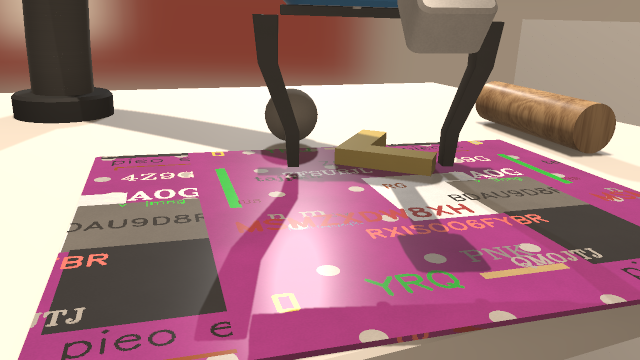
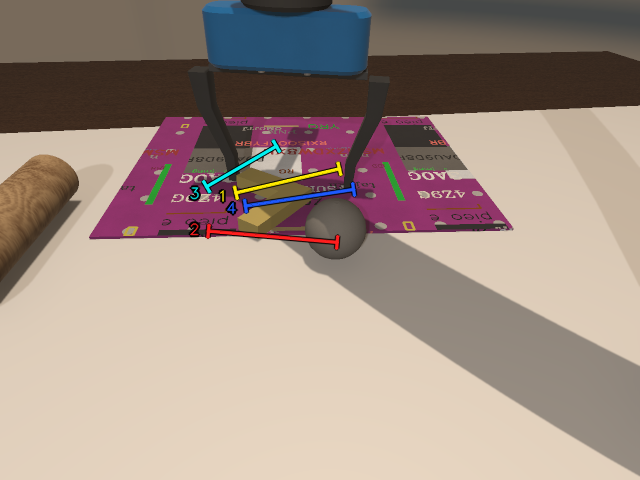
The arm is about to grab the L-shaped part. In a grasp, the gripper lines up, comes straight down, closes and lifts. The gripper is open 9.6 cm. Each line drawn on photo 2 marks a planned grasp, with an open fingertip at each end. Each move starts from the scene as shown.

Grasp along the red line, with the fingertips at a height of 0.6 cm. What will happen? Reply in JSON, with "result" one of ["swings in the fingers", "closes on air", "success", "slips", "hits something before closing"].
{"result": "hits something before closing"}

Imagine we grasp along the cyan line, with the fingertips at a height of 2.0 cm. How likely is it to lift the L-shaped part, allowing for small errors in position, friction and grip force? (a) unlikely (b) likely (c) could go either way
a

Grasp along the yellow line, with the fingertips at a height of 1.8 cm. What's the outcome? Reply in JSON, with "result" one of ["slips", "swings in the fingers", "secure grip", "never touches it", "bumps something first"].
{"result": "never touches it"}
